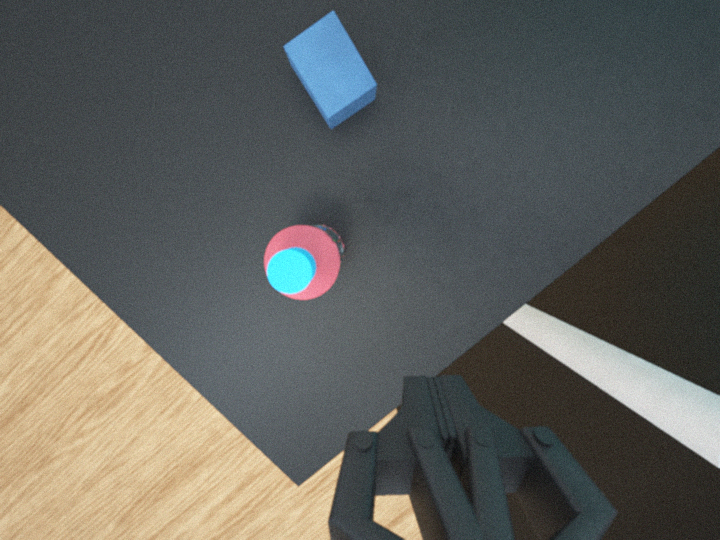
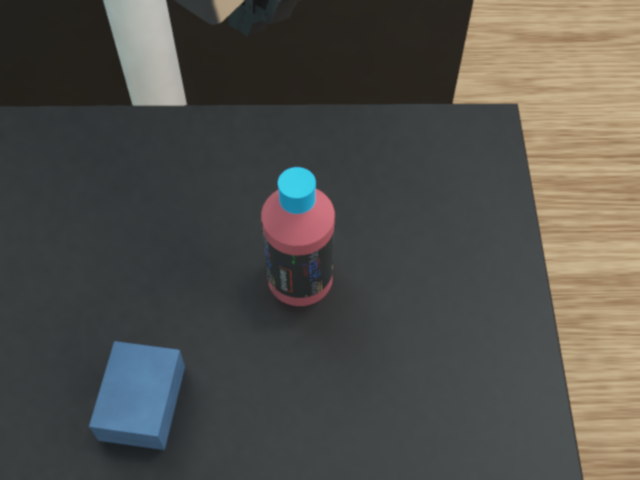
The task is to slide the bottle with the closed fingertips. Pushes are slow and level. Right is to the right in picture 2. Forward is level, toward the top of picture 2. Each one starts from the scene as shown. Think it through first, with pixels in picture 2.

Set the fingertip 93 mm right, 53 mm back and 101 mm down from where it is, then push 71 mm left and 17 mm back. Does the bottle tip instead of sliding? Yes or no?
Center of mass: (298, 241)
Path: (376, 176) to (282, 195)
The push is 139 mm up, and the edge of the base is 29 mm past the center of mass.
Tipping takes table friction over about 0.2, and most tables have more.
Answer: Yes

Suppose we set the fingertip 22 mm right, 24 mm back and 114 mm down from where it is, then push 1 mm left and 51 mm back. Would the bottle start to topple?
Center of mass: (298, 241)
Path: (283, 156) to (280, 210)
The push is 126 mm up, and the edge of the base is 29 mm past the center of mass.
Tipping takes table friction over about 0.2, and most tables have more.
Answer: Yes.
